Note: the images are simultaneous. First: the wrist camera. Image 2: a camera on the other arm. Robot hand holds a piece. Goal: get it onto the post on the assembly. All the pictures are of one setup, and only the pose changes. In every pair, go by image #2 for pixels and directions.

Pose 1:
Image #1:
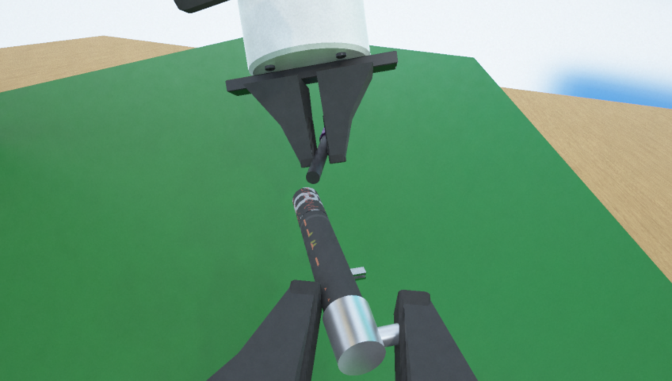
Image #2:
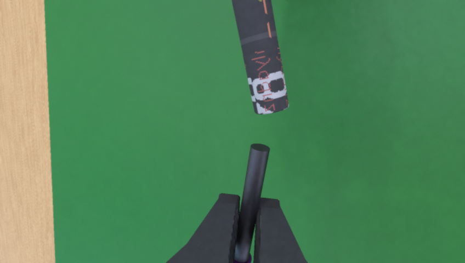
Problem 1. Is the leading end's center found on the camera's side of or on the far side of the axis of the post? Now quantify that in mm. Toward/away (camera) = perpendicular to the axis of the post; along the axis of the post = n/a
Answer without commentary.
3.7 mm to the far side
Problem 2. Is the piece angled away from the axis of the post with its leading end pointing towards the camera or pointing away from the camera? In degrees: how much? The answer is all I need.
0°
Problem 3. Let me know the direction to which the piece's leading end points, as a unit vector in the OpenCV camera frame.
[0.22, 0.94, 0.26]
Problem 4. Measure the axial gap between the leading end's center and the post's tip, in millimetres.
12.2

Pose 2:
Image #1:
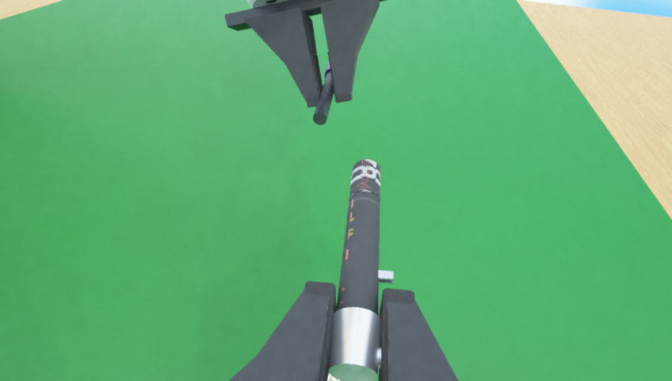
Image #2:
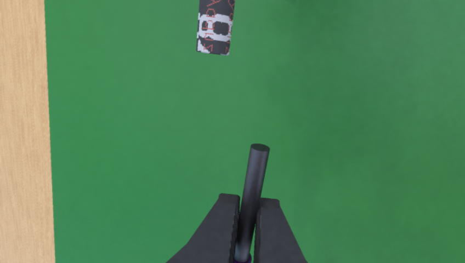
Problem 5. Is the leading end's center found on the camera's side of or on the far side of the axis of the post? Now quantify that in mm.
12.4 mm to the far side
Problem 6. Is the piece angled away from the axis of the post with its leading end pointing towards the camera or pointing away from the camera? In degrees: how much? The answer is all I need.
0°
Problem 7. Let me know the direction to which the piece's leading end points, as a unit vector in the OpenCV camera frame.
[-0.12, 0.94, 0.33]
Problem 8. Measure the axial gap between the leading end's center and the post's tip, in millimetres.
26.8

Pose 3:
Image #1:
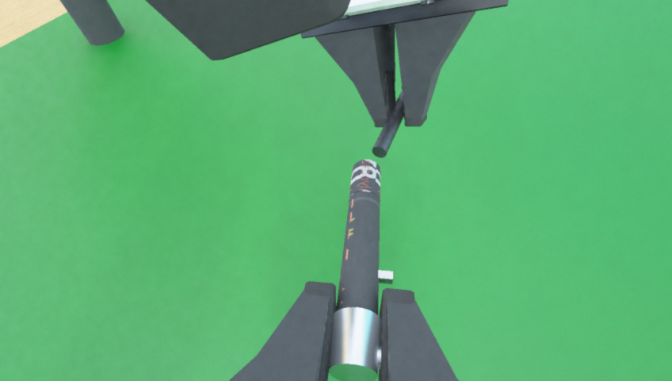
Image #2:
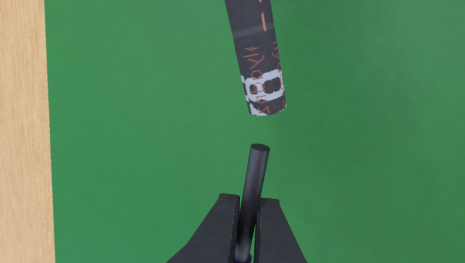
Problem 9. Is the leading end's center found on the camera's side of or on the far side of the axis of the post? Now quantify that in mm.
2.9 mm to the camera's side
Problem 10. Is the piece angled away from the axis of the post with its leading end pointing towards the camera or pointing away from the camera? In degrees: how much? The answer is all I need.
8° away
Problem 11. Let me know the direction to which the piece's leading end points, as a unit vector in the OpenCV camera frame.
[0.23, 0.89, 0.39]
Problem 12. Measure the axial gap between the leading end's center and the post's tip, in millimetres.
13.7

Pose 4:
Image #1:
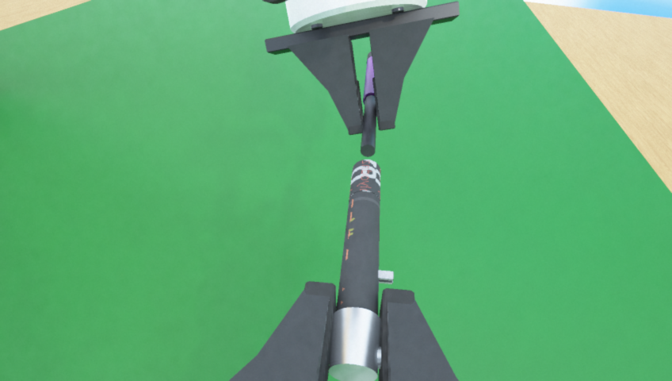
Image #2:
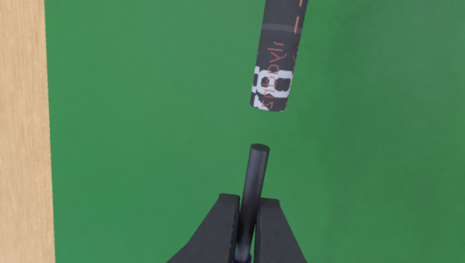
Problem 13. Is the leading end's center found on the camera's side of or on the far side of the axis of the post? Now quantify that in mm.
0.0 mm
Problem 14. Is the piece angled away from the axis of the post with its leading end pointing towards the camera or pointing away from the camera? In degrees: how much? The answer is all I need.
0°
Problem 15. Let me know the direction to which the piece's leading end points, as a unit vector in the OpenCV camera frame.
[-0.12, 0.94, 0.33]
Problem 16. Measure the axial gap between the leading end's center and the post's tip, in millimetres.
13.7

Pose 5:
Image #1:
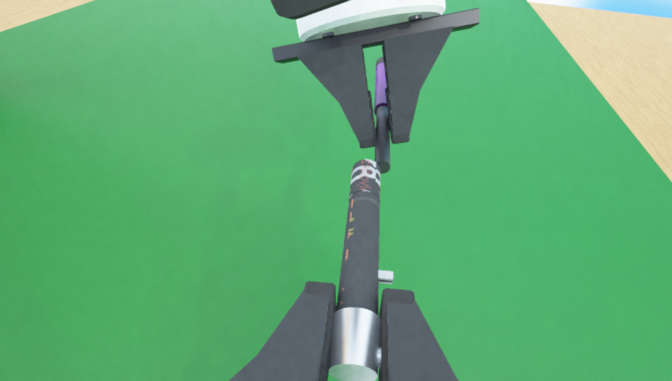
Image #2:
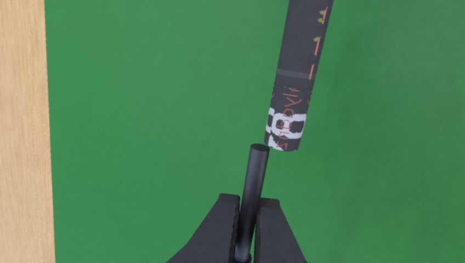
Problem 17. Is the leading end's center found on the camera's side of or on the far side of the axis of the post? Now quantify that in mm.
0.6 mm to the camera's side
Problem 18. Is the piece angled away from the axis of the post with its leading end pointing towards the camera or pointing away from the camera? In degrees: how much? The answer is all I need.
0°
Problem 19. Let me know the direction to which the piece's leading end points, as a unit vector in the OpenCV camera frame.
[-0.12, 0.94, 0.33]
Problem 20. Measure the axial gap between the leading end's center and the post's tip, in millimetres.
2.6
